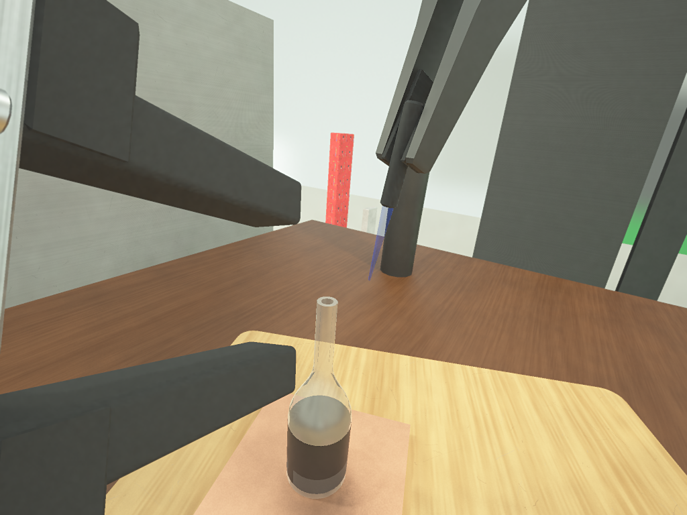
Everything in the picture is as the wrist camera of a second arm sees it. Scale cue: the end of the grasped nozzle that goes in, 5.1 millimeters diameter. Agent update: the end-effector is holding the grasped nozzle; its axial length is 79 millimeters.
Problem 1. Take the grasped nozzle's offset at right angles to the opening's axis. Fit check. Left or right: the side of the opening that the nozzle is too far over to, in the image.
Right
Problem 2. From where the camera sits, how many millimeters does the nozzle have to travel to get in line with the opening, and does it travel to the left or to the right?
19.1 mm, to the left
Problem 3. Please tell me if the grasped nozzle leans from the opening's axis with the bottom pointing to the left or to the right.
Left
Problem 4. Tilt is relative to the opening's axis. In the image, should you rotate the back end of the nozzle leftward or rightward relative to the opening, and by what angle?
Leftward, 7°
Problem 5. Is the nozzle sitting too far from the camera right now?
Yes
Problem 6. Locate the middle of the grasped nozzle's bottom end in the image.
[369, 280]
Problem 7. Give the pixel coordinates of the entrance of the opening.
[327, 301]
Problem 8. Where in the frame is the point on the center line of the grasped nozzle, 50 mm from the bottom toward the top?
[396, 175]
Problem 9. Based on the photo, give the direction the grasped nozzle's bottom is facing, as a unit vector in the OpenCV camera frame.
[-0.20, 0.91, 0.35]
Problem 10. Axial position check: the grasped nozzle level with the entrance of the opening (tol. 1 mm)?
No
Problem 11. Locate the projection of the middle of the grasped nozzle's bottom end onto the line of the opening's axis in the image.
[328, 278]
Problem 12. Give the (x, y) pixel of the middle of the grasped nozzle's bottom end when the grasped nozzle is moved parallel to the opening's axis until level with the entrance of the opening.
[366, 302]
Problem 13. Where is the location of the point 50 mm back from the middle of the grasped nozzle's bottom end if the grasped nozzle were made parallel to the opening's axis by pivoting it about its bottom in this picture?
[380, 173]
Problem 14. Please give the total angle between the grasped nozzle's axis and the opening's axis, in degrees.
7 degrees
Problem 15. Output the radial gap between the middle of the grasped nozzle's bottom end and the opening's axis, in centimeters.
1.93 cm
